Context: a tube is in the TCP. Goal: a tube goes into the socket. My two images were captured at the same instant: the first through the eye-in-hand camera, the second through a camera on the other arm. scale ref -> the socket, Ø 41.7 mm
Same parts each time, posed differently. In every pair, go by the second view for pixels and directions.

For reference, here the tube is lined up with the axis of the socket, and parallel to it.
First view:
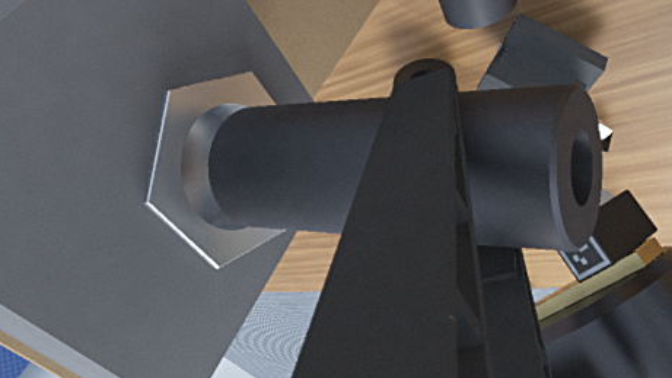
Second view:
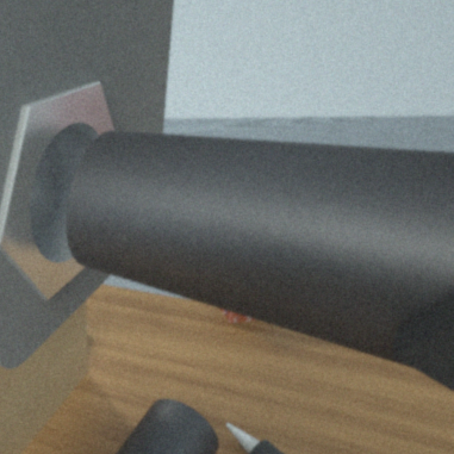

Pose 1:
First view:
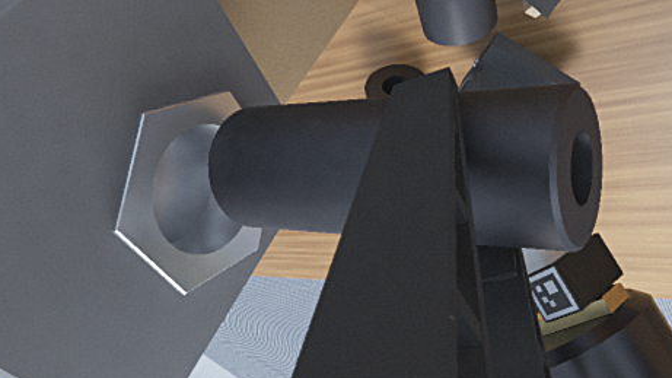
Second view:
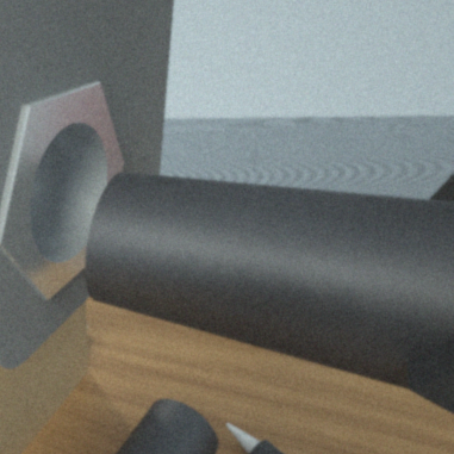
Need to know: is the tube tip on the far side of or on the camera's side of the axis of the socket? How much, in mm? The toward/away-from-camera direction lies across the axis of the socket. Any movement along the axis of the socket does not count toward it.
Far side, 5.4 mm
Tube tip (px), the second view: (113, 238)
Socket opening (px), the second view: (73, 196)
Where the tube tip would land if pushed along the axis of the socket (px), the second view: (74, 229)

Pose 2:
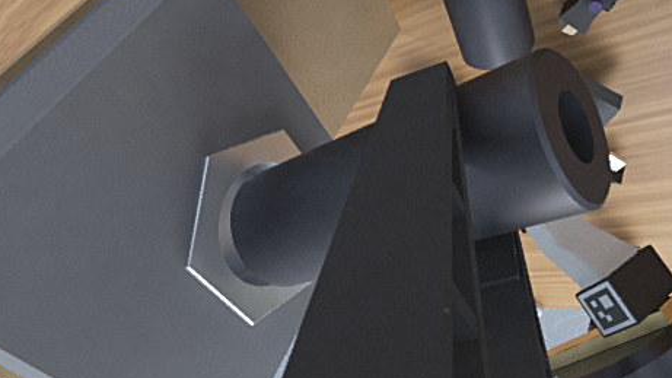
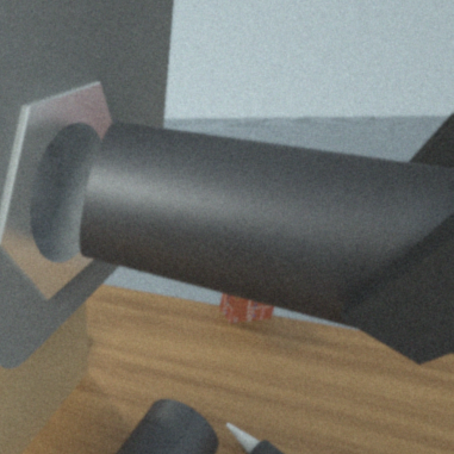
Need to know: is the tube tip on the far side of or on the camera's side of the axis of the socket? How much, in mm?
Far side, 0.5 mm
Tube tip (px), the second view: (100, 192)
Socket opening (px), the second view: (73, 196)
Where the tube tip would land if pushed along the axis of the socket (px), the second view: (75, 187)

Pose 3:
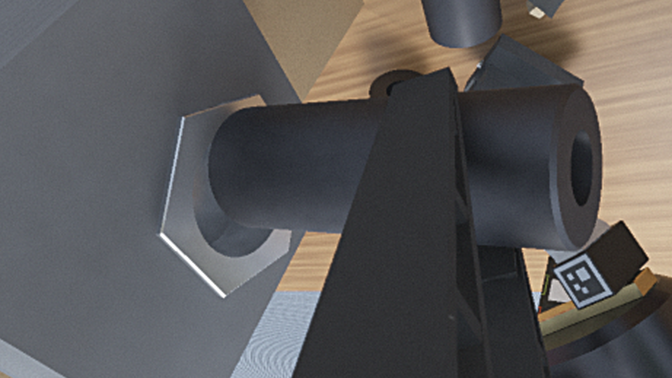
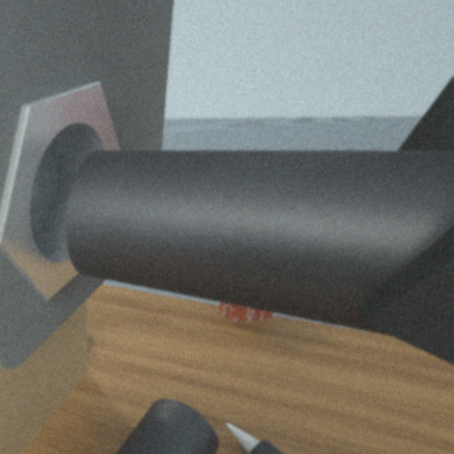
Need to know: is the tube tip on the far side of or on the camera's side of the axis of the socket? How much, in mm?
Far side, 7.3 mm
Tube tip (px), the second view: (95, 214)
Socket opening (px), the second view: (73, 196)
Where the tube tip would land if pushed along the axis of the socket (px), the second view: (82, 211)
